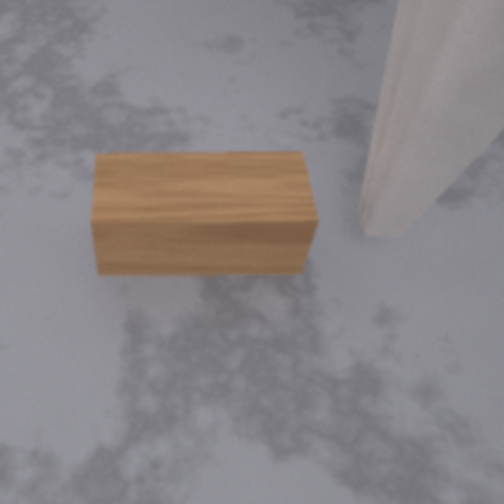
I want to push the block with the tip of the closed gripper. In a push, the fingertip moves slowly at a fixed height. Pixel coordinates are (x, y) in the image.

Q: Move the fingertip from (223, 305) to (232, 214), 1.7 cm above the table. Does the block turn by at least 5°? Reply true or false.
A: true
